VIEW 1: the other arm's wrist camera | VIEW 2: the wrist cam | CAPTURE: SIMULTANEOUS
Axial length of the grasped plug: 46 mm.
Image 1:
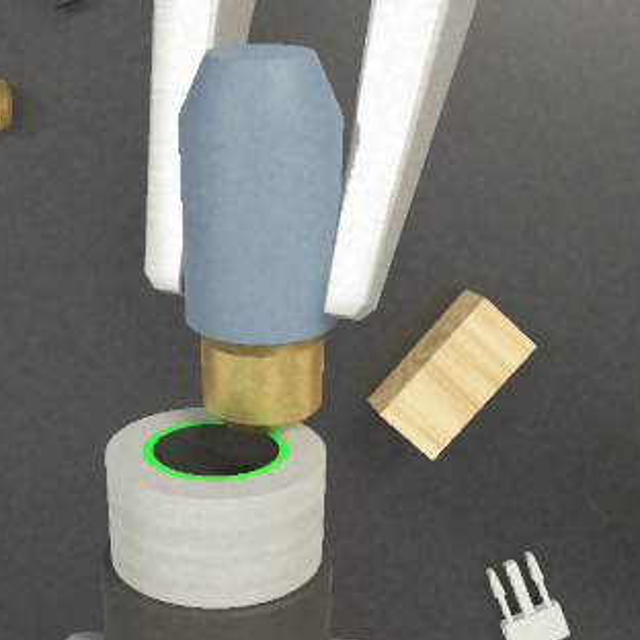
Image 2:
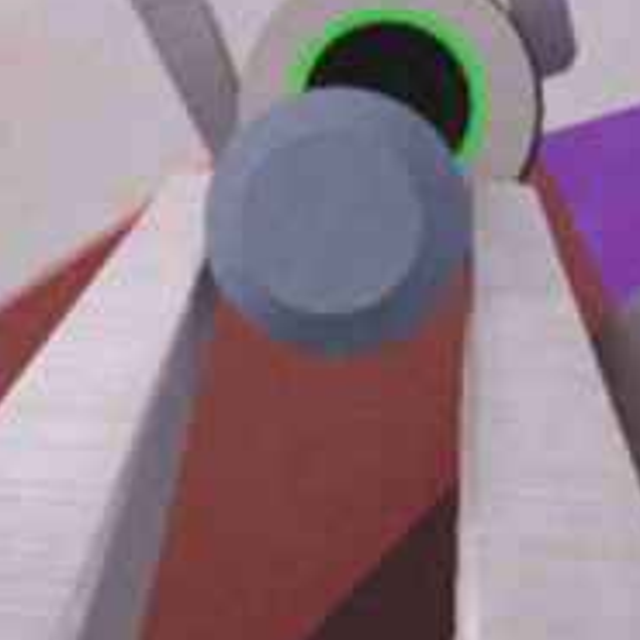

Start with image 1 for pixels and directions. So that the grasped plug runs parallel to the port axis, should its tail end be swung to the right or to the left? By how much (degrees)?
right, 1 deg
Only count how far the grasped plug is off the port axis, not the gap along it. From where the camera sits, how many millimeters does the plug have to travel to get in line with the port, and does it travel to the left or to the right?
6.1 mm, to the left
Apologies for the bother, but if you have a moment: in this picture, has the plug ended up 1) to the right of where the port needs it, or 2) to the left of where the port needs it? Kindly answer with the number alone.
1
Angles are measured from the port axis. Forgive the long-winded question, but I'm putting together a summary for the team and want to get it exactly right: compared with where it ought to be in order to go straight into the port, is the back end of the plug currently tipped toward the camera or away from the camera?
Toward
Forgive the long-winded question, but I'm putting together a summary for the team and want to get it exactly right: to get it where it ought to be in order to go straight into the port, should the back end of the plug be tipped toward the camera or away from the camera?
Away
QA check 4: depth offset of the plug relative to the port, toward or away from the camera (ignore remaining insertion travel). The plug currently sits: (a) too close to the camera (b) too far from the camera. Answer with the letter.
b
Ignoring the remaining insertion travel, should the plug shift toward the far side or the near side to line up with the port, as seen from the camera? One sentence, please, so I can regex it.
It should shift toward the near side.
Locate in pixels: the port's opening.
(216, 448)
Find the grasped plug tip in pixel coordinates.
(262, 415)
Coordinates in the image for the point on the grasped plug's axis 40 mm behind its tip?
(260, 104)
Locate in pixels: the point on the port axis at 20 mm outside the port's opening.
(215, 296)
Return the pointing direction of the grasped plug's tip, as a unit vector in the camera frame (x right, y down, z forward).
[0.00, 0.87, 0.49]
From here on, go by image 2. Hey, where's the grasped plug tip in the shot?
(363, 218)
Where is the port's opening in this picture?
(386, 105)
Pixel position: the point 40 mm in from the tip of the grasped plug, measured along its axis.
(335, 221)
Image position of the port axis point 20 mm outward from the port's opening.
(377, 102)
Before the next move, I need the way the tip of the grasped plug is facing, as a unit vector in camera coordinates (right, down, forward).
[0.01, 0.13, 0.99]
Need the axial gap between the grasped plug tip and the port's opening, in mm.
0.8 mm
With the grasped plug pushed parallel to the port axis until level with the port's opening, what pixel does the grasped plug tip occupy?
(363, 218)
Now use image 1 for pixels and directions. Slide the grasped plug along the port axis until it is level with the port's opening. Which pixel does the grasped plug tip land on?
(262, 421)
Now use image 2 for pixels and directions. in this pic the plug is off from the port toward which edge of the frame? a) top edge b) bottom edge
b
